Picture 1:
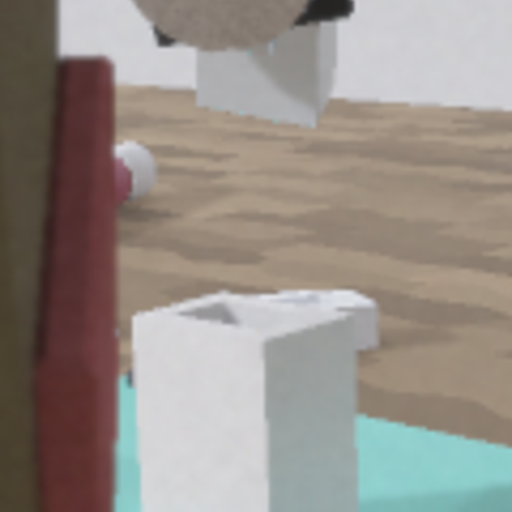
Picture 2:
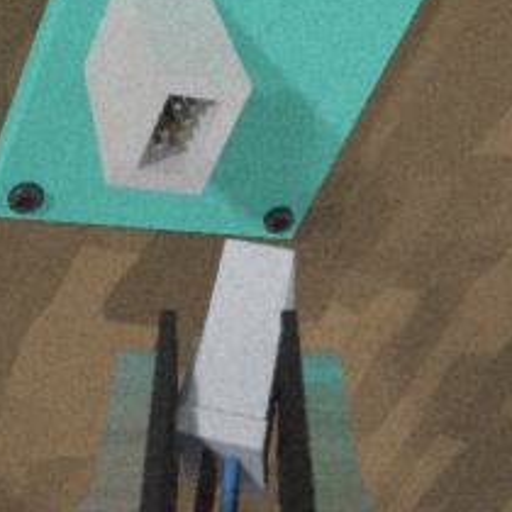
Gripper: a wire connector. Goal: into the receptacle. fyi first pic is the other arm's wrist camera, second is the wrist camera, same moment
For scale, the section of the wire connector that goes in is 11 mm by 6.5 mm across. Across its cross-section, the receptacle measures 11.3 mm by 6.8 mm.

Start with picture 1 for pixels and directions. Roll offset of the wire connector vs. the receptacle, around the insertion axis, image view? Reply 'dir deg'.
ccw 26
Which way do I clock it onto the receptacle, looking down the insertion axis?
Clockwise
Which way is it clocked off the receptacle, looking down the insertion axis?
Counterclockwise
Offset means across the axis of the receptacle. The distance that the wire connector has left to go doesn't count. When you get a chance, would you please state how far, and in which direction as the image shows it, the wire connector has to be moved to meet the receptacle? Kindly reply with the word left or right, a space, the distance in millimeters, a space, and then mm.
left 2.9 mm
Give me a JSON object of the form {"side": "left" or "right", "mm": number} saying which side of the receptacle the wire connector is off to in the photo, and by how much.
{"side": "right", "mm": 2.9}
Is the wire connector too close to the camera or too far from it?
Too far
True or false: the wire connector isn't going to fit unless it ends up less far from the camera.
True
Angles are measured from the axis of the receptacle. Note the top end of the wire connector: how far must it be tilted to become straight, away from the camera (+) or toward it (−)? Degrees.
31°
